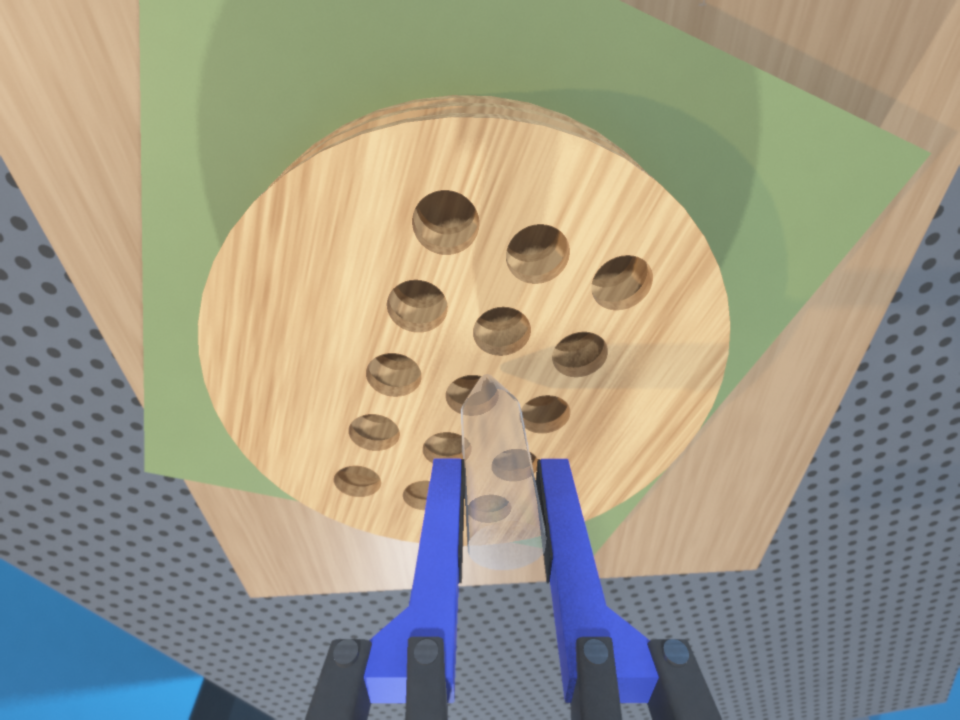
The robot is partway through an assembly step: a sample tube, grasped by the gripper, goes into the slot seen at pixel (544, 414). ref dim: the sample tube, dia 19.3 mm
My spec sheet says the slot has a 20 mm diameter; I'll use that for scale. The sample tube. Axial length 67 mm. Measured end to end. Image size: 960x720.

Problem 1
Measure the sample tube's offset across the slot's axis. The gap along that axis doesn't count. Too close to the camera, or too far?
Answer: Too close.
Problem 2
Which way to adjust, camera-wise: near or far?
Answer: Far.
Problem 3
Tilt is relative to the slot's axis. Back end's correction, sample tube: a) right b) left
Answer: b
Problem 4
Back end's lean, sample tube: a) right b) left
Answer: a
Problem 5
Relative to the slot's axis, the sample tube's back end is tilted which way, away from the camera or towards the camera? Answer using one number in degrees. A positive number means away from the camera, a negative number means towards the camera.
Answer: -1
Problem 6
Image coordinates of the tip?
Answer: [486, 379]
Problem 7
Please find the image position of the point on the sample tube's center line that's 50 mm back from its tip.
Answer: [500, 492]
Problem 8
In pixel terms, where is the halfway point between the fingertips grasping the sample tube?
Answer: [500, 472]
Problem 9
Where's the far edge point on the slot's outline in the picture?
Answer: [546, 433]
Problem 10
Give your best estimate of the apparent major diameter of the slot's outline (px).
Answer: 52 px
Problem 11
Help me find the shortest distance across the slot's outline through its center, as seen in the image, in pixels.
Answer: 38 px
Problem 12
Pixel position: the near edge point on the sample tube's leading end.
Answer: [485, 374]
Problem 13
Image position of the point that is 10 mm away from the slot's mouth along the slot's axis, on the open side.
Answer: [548, 433]
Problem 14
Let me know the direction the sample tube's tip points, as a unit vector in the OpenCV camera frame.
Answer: [-0.06, -0.57, 0.82]
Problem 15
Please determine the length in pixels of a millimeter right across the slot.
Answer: 2.6
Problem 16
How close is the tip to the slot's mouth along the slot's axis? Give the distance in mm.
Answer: 7 mm
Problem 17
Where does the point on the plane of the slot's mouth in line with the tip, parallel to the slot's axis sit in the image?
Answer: [485, 367]
